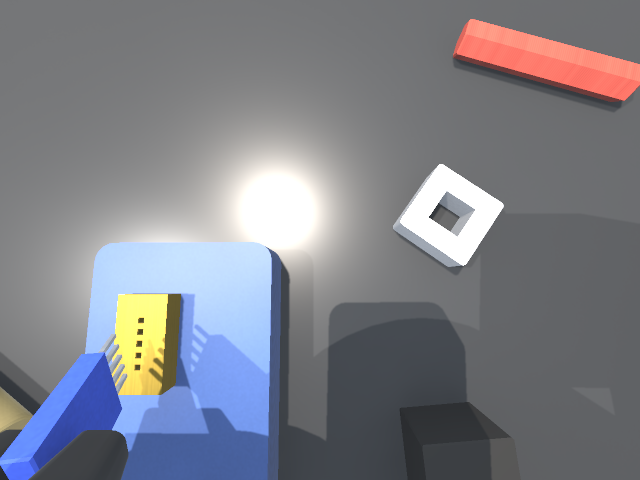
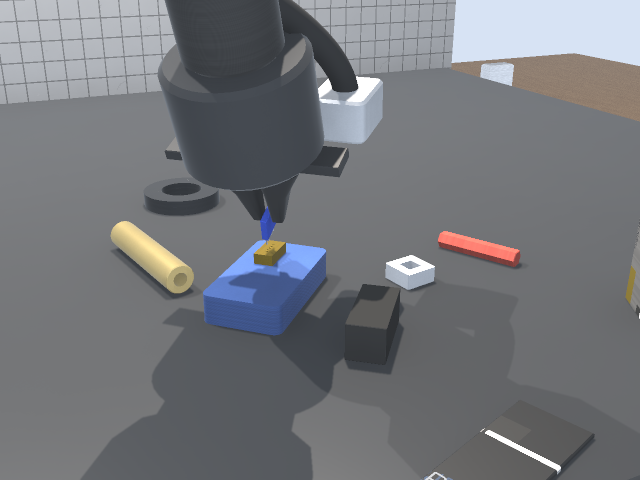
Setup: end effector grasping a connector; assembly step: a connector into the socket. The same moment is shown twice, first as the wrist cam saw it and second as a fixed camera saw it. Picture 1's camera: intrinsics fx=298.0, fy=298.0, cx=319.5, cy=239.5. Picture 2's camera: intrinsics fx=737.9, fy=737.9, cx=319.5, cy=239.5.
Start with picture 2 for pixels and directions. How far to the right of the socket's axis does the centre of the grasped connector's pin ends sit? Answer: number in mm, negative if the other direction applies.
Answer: 0.2

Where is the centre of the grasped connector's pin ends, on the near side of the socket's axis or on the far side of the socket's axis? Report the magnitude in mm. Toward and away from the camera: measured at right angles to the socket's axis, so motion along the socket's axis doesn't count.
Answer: near side, 1.1 mm

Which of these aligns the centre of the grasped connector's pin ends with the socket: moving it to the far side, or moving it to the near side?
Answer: far side

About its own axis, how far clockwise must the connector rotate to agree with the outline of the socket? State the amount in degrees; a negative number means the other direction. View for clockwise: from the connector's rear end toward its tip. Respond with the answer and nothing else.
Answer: 0

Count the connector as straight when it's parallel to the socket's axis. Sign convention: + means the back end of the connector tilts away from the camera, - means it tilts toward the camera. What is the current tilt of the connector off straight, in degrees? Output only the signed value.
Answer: -32

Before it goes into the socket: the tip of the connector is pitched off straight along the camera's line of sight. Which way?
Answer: Away from the lens
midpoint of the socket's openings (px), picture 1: [139, 343]
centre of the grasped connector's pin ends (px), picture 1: [119, 355]
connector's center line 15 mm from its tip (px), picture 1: [75, 428]
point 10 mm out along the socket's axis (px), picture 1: [106, 354]
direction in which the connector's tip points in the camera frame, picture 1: [-0.15, -0.39, 0.91]
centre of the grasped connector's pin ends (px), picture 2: [270, 237]
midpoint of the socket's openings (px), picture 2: [269, 247]
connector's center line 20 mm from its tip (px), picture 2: [267, 216]
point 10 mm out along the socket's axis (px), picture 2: [269, 232]
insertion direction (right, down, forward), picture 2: [0.00, 0.92, 0.39]
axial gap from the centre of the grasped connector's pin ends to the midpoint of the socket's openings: 7.2 mm
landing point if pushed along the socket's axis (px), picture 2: [270, 248]
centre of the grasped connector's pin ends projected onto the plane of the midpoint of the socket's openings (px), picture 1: [141, 347]

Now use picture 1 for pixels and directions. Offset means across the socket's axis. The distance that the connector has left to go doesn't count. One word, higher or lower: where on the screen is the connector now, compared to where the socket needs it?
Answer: lower

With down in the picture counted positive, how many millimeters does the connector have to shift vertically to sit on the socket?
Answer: -1.1 mm
